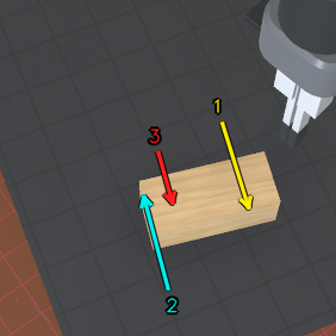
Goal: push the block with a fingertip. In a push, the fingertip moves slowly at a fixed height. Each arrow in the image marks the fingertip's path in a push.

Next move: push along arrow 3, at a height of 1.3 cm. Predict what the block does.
It slides, and turns counterclockwise by about 20° (seen from above).
